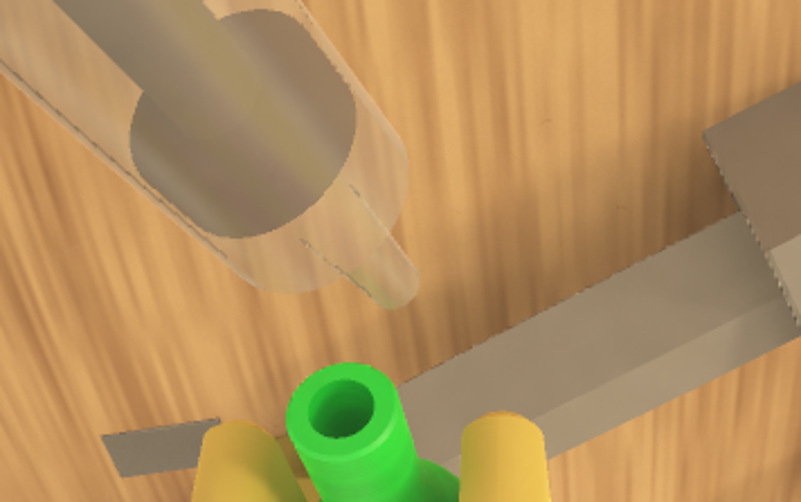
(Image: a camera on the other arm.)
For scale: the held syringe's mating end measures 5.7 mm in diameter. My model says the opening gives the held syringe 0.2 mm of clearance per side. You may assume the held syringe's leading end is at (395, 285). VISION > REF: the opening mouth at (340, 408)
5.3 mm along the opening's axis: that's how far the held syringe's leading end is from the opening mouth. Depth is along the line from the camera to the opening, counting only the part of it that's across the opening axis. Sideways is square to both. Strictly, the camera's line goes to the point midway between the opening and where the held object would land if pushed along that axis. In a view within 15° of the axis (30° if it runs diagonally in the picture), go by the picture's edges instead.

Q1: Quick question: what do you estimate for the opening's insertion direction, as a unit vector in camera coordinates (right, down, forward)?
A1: [0.02, 0.59, 0.81]
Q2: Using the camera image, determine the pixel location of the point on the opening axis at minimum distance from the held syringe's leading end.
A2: (326, 373)
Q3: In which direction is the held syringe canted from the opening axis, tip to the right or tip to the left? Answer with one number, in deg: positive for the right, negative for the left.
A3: 17
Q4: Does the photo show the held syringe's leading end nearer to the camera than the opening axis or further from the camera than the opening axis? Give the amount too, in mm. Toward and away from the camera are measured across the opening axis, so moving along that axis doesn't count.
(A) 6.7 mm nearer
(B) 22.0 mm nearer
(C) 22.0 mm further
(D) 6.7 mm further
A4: D
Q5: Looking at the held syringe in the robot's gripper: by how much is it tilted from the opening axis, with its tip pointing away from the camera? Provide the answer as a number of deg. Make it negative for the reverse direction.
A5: 8
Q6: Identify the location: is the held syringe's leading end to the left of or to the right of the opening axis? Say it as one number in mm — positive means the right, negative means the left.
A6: 7.9
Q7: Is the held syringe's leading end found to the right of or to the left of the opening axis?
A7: Right
